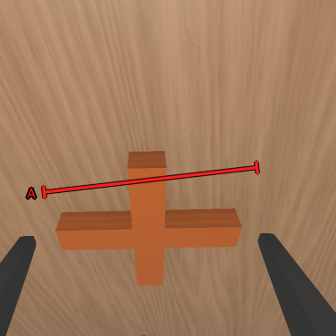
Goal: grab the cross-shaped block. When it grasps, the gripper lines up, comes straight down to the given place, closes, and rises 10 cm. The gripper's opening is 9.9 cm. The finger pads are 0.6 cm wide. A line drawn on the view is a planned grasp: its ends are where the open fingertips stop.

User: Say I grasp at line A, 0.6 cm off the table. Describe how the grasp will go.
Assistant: It's held firmly, and lifts cleanly.
